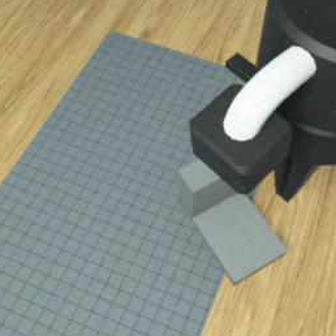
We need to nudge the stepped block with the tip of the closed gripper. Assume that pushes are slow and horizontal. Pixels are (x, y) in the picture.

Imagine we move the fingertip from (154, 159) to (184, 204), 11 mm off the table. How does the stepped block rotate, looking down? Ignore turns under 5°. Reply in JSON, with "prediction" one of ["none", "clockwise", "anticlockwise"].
{"prediction": "anticlockwise"}
